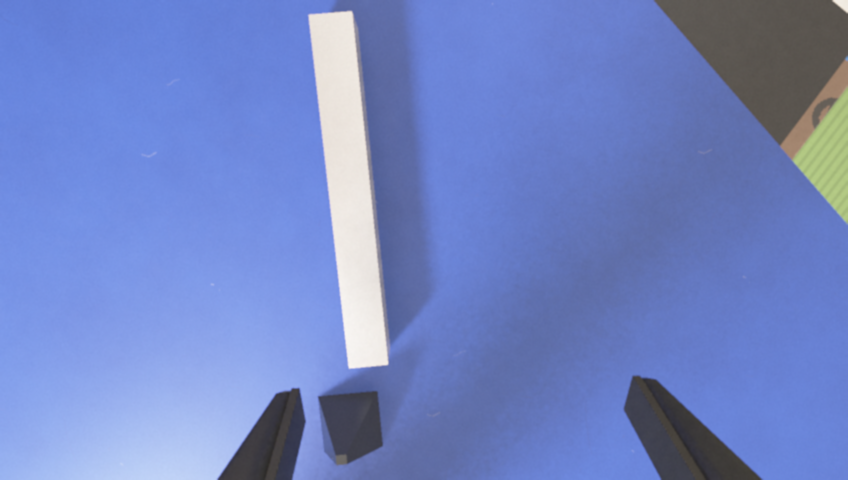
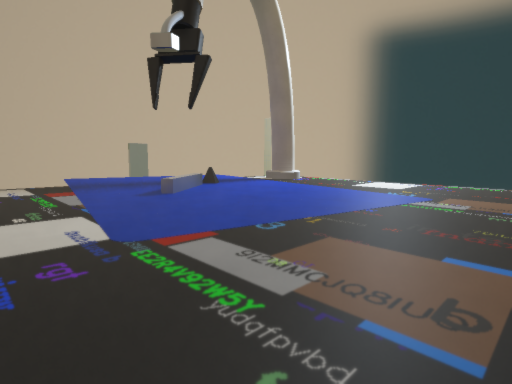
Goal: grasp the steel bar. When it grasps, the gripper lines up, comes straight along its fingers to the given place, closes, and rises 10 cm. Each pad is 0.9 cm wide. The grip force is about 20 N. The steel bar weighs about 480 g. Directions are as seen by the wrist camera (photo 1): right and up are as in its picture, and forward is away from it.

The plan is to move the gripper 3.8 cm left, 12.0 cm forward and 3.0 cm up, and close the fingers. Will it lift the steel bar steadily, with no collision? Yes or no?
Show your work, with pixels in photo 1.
Open fingertips: (288, 243) and (426, 240)
Their height above the table: 1.5 cm
Way in: clear.
The fingers overlap it by 0.9 cm from their tips.
Width at the pads: 1.8 cm
Once gripped, the pads press on it head-on.
Weight: about 480 g
Center of mass: (353, 197)
The pads can hold that.
Answer: Yes

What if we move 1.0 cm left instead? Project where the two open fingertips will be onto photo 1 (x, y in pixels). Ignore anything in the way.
(252, 403) and (576, 391)

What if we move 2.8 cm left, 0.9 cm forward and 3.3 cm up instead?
(181, 235) and (477, 227)

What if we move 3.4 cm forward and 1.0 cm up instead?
(336, 322) and (571, 314)

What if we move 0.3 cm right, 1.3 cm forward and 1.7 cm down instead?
(334, 458) and (615, 447)
